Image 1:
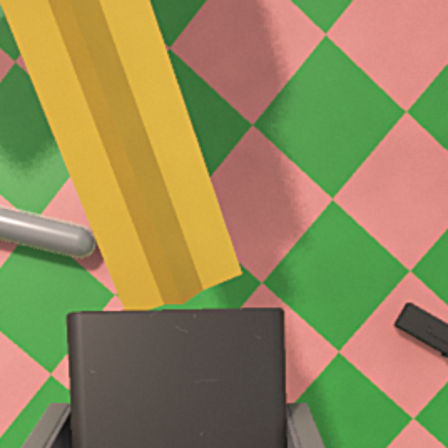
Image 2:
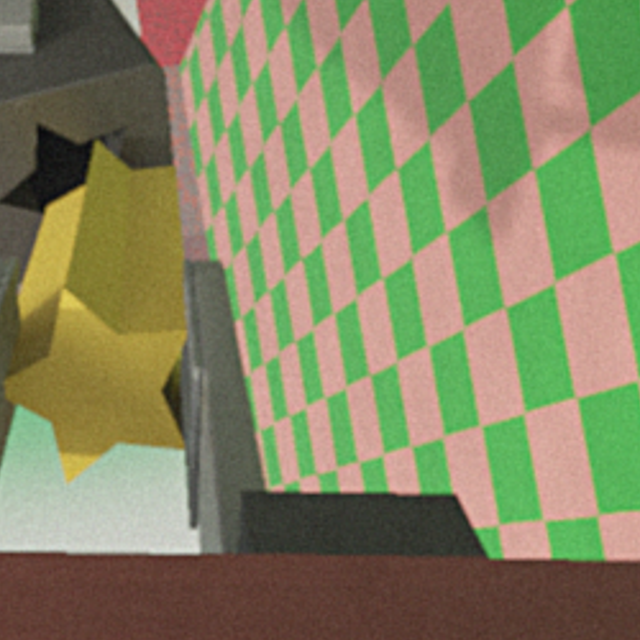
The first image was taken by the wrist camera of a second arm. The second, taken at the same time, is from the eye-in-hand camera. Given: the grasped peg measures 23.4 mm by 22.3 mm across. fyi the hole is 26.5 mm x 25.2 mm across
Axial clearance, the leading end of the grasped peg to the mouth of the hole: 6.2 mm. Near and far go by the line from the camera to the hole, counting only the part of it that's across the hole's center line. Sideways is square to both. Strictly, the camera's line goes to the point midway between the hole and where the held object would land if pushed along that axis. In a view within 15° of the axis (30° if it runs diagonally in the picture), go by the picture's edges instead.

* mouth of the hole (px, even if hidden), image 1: (170, 321)
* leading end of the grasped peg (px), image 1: (184, 291)
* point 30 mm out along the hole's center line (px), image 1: (165, 154)
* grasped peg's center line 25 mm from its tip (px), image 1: (136, 161)
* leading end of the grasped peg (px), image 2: (118, 207)
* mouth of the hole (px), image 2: (71, 183)
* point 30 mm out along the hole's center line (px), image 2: (120, 275)
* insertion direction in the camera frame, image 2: [-0.27, -0.64, 0.72]
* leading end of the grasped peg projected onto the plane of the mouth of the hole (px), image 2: (108, 189)
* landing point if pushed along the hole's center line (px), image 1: (185, 324)

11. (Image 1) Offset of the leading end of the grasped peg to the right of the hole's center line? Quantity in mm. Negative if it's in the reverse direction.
2.8

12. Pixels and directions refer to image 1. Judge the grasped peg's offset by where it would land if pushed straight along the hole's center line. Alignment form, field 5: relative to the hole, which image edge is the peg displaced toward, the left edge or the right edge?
Right edge

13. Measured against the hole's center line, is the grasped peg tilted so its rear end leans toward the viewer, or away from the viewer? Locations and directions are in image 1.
toward

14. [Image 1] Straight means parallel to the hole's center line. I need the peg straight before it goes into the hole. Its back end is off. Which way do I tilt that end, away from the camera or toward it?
Away from the camera.

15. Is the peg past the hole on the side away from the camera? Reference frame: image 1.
Yes

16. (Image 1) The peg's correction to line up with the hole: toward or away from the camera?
Toward

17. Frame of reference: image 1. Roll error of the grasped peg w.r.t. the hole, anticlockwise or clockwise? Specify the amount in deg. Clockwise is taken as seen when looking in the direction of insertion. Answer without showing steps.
9.4° clockwise

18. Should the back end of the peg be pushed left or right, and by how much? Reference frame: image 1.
Right, 18.9°

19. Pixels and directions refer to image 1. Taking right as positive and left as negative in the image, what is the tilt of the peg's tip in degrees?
18.9°
